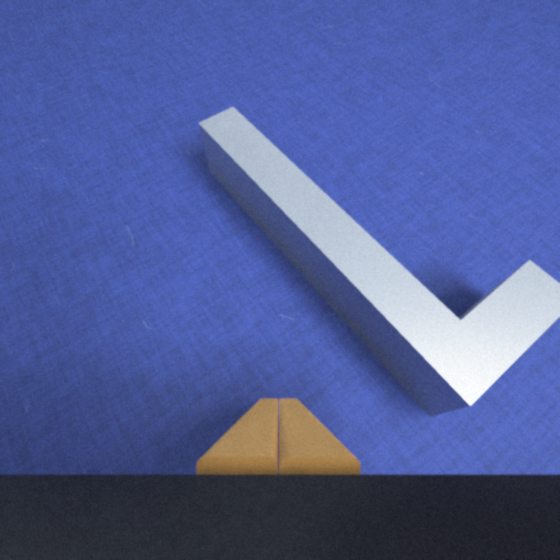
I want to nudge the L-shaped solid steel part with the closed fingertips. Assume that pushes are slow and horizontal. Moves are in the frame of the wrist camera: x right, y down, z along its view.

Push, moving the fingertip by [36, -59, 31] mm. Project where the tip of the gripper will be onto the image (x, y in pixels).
[368, 237]

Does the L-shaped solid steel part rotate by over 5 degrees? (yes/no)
yes

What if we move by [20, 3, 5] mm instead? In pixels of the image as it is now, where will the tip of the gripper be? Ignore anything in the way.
[341, 416]
